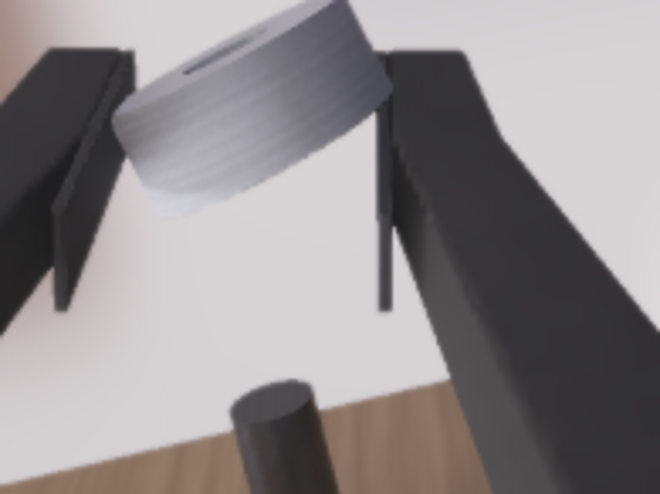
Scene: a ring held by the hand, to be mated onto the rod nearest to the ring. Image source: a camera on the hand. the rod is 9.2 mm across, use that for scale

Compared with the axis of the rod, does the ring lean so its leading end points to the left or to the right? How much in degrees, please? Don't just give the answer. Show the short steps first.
Leading end at [277, 150]
10 mm back along its center line: [231, 62]
If it were straight, that would be at [253, 55]
The difference has a component of 23.2 px to the left
At about 10.11 px/mm, that's 23.2 / 10.11 = 2.3 mm
Its rear end leans asin(2.3 / 10) = 13° that way, so its leading end points to the right
=> right, 13°
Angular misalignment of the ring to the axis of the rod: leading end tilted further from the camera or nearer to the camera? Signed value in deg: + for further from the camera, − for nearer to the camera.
-7
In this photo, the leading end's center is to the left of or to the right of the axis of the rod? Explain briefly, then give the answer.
Leading end at [277, 150], rod at [271, 400]
Gap along the axis ≈ 28.2 mm
Pushed straight on, it lands at [343, 411]
Its miss has a component of 66.9 px to the right
Scale that way ≈ 9.7 px/mm
Offset = 66.9 / 9.7 = 6.9 mm
=> right
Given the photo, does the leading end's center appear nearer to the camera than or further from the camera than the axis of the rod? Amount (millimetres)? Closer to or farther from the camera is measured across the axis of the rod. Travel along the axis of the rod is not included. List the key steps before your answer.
Leading end at [277, 150], rod at [271, 400]
Gap along the axis ≈ 28.2 mm
Pushed straight on, it lands at [343, 411]
Its miss has a component of 30.8 px nearer to the camera
Scale that way ≈ 4.08 px/mm
Offset = 30.8 / 4.08 = 7.5 mm
=> nearer, 7.5 mm
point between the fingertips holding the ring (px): [256, 88]
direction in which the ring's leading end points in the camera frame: [0.46, 0.89, 0.03]
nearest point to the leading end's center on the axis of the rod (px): [206, 149]
